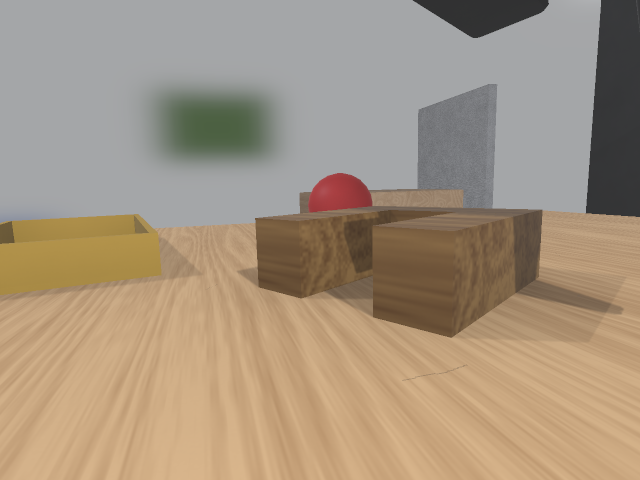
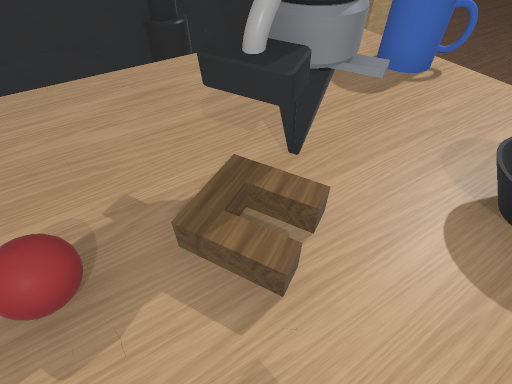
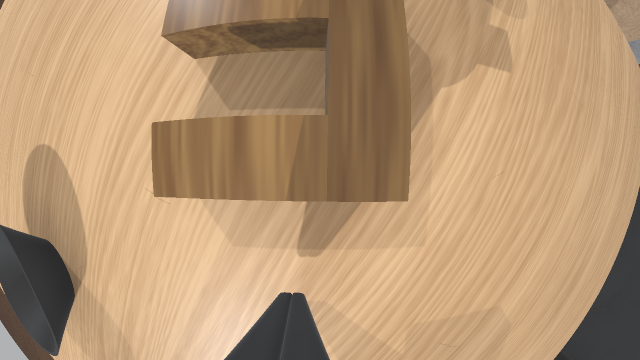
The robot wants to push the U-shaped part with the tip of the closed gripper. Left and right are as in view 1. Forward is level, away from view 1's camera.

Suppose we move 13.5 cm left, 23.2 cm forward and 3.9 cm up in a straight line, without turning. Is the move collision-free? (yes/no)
no
